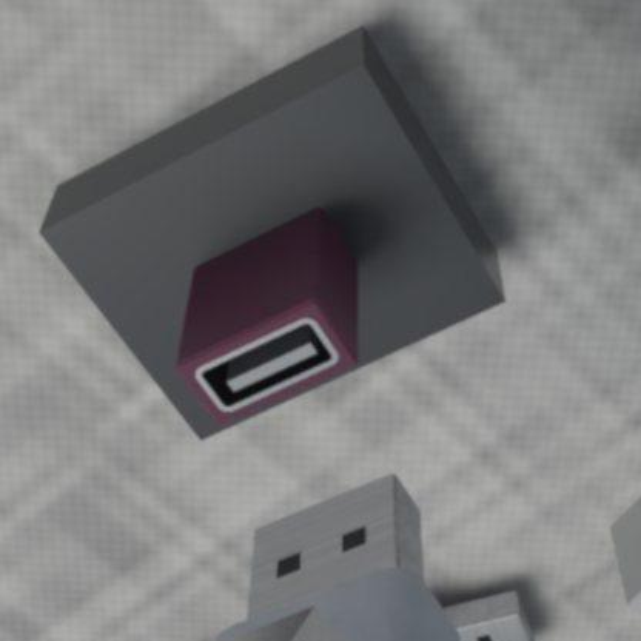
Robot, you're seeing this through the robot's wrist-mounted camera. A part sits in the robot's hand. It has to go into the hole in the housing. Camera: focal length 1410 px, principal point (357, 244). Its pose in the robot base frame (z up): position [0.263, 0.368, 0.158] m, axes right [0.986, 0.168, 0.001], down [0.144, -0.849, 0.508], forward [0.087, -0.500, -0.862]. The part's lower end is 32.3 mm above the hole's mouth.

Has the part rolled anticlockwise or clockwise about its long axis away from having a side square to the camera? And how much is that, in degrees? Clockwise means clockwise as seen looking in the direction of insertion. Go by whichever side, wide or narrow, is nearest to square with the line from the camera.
Anticlockwise, 29 degrees
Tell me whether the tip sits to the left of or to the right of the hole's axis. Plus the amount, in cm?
Right, 0.67 cm
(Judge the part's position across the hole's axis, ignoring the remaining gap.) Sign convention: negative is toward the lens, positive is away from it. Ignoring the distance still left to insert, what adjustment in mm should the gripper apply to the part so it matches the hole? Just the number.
9.2
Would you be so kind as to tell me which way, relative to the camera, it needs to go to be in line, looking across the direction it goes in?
Away from the camera
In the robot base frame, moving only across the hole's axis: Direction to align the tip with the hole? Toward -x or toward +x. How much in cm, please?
-x, 0.58 cm
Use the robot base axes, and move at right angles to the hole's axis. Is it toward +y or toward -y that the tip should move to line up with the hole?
-y
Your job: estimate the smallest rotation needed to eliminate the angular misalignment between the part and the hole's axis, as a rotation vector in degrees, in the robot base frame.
[0, 0, 0]
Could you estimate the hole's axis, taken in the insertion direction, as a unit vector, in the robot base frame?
[0.00, 0.00, -1.00]
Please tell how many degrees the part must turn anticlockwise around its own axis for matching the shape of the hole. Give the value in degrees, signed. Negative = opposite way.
1
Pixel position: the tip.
(337, 519)
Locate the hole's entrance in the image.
(266, 365)
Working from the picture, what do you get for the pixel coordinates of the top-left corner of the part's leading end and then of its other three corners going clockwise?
(252, 527), (394, 470), (421, 511), (282, 567)
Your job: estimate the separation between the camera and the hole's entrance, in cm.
13.9 cm
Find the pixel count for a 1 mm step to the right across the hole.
10.2
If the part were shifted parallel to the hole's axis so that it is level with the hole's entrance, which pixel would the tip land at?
(340, 290)
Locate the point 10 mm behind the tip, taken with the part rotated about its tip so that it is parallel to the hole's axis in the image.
(335, 617)
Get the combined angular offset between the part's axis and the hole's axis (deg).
0 degrees
